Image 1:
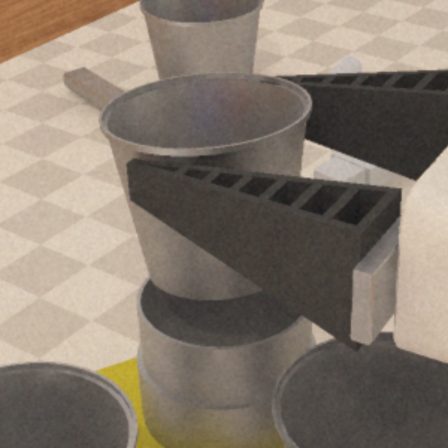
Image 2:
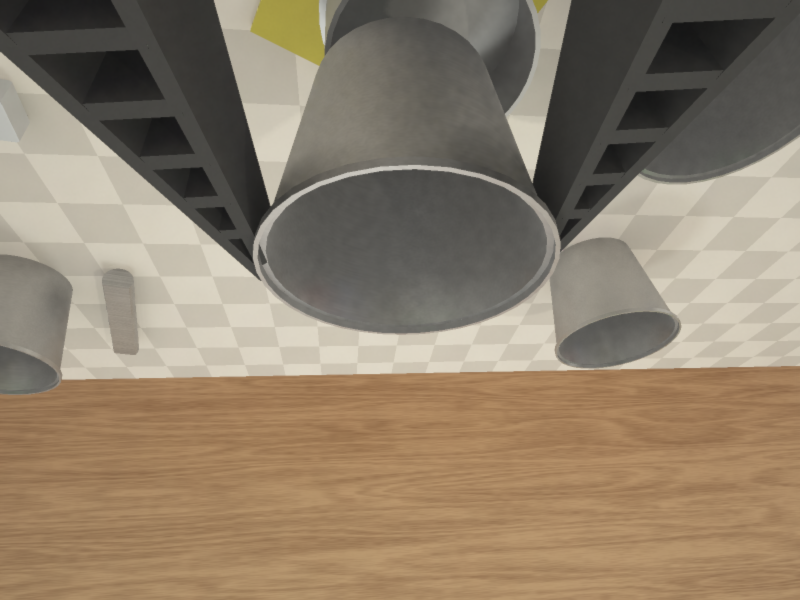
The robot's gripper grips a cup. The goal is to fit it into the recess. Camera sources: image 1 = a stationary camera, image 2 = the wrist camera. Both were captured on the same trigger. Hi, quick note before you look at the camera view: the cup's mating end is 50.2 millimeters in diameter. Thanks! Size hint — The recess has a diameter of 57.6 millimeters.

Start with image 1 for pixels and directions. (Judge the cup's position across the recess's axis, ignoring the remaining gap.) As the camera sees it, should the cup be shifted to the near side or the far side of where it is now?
the near side
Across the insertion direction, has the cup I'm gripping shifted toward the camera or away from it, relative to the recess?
It has shifted away from the camera.
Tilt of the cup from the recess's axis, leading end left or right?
right
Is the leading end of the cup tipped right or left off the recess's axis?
right
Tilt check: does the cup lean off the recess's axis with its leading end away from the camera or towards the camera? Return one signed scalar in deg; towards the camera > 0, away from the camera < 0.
+5
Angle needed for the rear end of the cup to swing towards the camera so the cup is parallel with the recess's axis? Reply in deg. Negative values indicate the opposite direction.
+5
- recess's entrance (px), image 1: (224, 295)
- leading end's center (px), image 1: (220, 263)
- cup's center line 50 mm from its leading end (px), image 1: (207, 128)
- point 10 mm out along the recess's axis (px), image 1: (223, 271)
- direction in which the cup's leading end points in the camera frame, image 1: [0.06, 0.86, 0.51]
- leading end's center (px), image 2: (401, 103)
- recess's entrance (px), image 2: (432, 67)
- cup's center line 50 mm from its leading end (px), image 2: (405, 246)
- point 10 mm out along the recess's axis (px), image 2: (436, 88)
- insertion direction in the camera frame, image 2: [-0.07, -0.83, 0.55]
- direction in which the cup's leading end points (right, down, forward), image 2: [-0.02, -0.88, 0.48]
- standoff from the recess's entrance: 6 mm
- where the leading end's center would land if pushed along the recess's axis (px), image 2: (400, 91)
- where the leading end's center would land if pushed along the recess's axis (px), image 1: (220, 276)
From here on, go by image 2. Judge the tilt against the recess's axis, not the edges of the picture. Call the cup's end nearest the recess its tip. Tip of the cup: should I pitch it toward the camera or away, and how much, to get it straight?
Away, 4°
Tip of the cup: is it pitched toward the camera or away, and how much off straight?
Toward, 4°
